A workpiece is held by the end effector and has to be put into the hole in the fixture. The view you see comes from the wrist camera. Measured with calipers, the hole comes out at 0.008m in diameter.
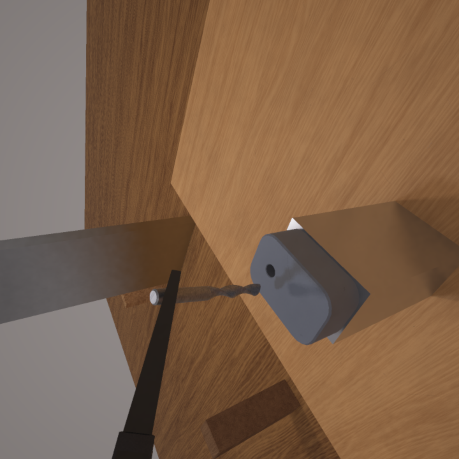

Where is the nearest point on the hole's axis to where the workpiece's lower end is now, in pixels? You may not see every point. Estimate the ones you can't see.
[255, 274]

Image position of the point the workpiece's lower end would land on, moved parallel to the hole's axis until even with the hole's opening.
[272, 285]

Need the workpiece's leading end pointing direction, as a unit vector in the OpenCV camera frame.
[0.72, 0.08, 0.69]

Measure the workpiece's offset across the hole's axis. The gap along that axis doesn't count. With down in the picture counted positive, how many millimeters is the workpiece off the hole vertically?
8.5 mm

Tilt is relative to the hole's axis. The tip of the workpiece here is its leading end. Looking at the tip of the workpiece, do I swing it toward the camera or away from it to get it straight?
Toward

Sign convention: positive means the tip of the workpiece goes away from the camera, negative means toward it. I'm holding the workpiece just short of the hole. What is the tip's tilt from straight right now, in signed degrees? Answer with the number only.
14

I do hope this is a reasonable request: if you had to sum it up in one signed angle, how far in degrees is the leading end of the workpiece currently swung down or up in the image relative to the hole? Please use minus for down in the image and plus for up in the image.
-9°

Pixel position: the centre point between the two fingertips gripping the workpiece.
[174, 285]

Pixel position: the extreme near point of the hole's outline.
[274, 269]

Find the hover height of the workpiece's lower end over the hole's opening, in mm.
11.1

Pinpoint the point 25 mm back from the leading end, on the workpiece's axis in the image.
[226, 291]

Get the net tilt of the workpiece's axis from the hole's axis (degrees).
16
